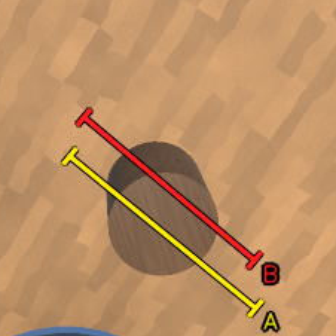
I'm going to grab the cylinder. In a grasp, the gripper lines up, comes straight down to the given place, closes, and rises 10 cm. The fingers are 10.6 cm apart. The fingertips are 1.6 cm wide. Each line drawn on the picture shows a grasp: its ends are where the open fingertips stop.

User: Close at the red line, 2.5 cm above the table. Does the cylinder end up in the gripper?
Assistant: Yes.
